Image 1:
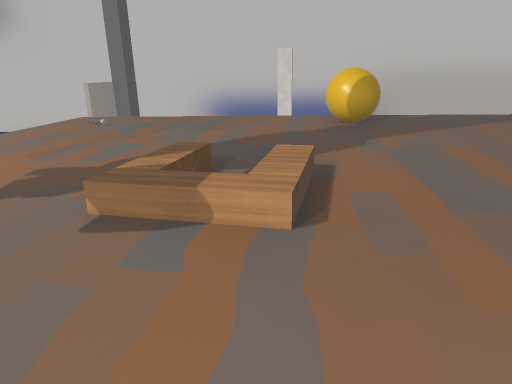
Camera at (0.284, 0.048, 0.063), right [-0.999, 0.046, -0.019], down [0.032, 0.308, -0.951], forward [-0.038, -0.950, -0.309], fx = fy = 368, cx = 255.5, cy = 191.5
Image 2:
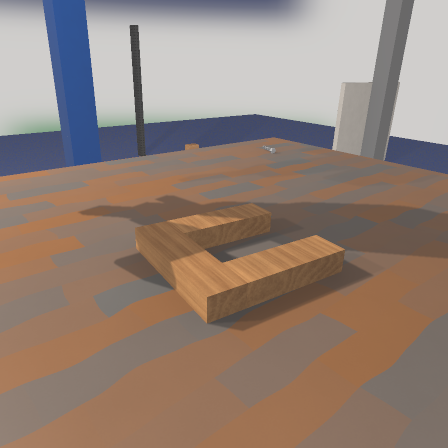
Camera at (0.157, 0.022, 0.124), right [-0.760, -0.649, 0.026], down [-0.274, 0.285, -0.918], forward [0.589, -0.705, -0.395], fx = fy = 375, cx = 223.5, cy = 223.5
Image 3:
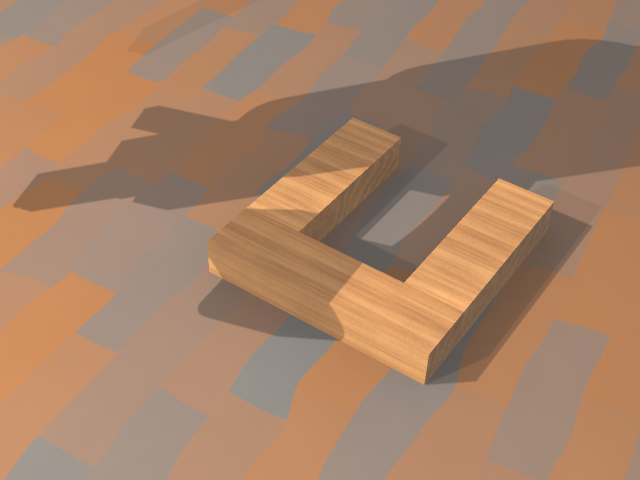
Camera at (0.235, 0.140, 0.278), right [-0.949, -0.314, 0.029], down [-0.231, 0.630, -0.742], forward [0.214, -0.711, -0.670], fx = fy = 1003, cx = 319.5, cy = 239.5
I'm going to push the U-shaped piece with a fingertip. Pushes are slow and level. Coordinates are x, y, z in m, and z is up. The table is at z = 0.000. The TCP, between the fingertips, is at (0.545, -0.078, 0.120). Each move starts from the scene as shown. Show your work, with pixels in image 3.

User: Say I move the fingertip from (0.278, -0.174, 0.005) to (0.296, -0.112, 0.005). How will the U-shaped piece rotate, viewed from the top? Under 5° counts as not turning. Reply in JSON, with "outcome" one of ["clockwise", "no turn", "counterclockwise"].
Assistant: Center of mass: (374, 245)
Path: (439, 228) to (353, 320)
Looking along the push, its line passes 0.014 m left of the center of mass.
Pushing on the left turns it clockwise.
Answer: {"outcome": "clockwise"}

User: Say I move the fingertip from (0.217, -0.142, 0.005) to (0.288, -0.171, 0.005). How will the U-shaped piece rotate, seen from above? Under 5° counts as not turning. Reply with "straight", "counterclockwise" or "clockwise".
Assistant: Center of mass: (374, 245)
Path: (576, 315) to (413, 225)
Looking along the push, its line passes 0.023 m right of the center of mass.
Pushing on the right turns it counterclockwise.
Answer: counterclockwise
